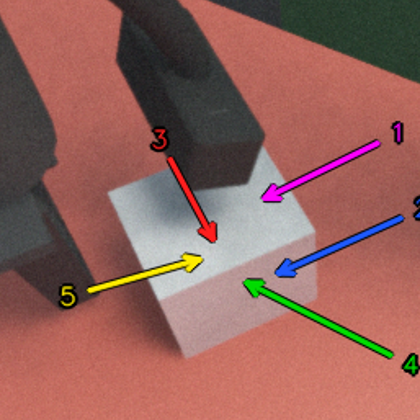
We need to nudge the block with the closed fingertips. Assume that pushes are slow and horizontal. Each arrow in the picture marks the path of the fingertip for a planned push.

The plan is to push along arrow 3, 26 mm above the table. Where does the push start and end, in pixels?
From (170, 159) to (212, 239)

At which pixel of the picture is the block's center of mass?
(219, 249)

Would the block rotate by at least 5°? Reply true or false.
false
